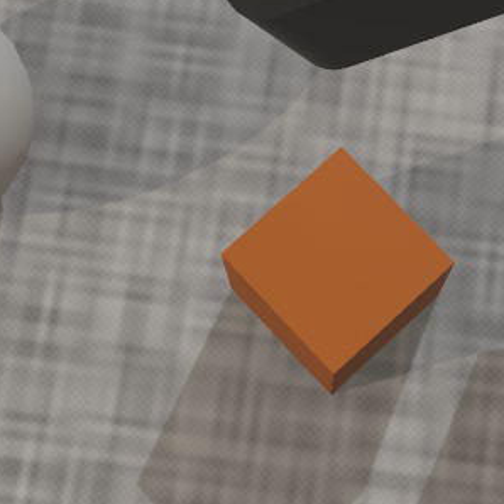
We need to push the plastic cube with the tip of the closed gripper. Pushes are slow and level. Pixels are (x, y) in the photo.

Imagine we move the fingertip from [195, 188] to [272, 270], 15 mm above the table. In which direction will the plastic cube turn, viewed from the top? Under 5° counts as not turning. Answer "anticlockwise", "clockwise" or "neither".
anticlockwise
